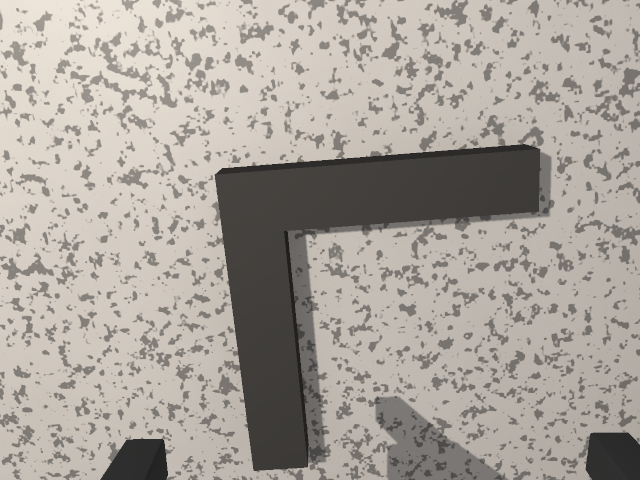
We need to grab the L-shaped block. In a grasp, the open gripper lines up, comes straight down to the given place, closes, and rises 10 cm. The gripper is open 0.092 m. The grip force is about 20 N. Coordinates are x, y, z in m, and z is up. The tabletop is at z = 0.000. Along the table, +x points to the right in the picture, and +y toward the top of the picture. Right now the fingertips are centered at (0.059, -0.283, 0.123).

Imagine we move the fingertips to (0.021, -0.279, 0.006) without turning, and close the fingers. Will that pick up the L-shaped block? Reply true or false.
true

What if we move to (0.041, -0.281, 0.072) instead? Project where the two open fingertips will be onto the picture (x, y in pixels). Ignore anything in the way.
(152, 342) and (454, 338)

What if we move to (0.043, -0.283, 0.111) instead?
(113, 425) and (498, 420)

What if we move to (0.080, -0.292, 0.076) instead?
(278, 382) and (583, 377)
